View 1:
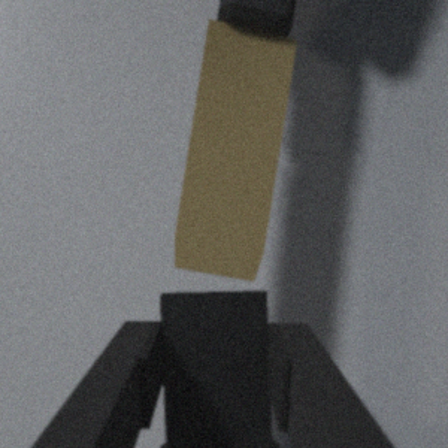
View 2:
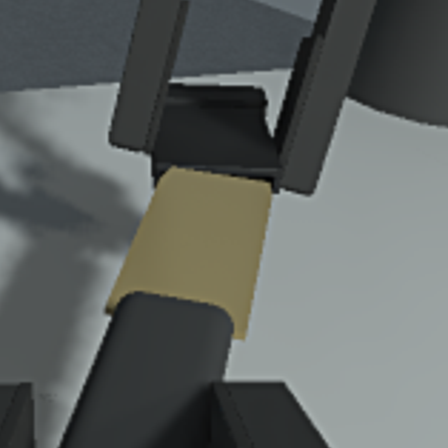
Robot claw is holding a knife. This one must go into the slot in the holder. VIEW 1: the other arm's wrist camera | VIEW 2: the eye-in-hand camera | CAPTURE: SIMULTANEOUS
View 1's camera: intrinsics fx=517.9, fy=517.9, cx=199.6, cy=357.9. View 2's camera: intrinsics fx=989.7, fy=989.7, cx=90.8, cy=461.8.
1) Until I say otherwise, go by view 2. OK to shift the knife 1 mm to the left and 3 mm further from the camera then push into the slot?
No. Swing the knife's back end 11° to the right and 3° further from the camera, pivoting on its leading end. Turn it 3° anticlockwise, as seen from its back end. Then make that move, and guide it straight in.
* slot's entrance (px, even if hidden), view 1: [213, 292]
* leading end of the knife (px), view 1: [214, 274]
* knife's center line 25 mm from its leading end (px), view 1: [229, 181]
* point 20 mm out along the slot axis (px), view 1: [210, 217]
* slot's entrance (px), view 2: [217, 180]
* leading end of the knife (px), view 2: [219, 176]
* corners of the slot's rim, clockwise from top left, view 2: [161, 171], [275, 176], [273, 188], [160, 183]
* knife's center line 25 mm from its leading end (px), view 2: [205, 223]
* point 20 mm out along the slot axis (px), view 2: [225, 218]
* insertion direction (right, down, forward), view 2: [0.02, -0.62, 0.79]
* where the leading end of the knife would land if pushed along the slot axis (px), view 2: [218, 168]
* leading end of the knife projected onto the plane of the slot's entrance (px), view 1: [215, 291]
